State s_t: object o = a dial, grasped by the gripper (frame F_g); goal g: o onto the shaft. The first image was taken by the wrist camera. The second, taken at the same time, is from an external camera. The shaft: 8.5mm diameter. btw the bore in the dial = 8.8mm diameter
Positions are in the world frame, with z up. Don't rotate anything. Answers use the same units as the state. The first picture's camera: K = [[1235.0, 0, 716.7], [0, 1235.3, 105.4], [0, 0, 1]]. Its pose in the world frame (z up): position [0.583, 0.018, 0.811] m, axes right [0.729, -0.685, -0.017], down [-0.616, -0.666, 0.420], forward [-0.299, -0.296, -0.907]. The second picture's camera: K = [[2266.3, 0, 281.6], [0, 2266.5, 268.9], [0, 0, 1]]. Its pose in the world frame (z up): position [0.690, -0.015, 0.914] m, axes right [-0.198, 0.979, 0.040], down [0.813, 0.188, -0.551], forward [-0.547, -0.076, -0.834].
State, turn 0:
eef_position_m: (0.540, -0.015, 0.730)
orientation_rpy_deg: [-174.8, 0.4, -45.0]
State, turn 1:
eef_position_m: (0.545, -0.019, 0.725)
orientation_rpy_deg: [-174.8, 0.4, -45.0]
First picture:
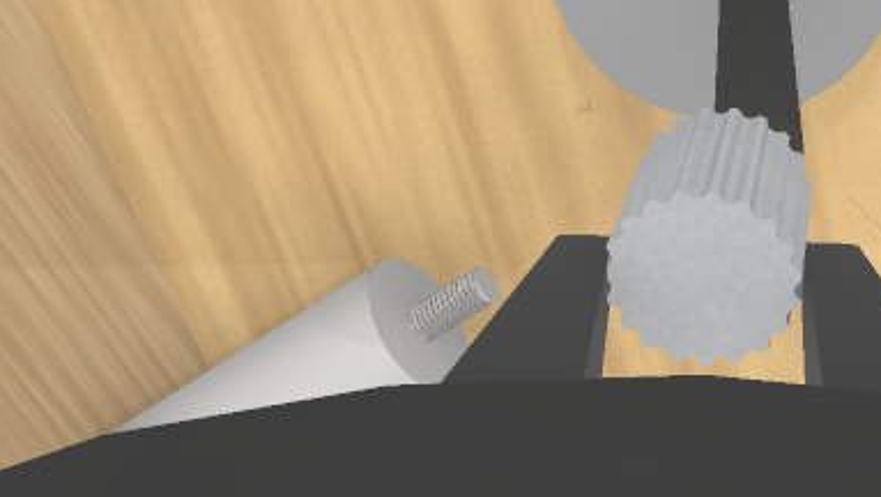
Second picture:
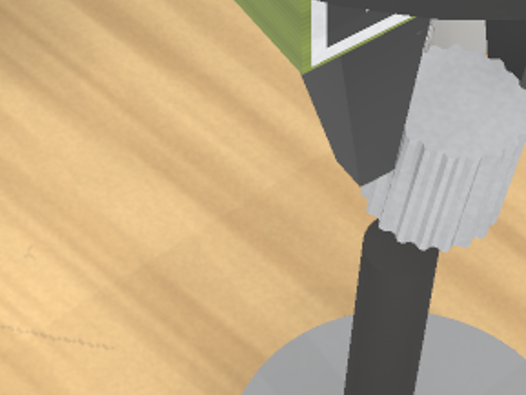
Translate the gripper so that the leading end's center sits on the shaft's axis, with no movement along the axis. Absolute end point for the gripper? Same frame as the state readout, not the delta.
(0.547, -0.021, 0.725)
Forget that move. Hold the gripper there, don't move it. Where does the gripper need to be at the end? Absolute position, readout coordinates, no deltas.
(0.545, -0.019, 0.725)
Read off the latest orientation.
[-174.8, 0.4, -45.0]
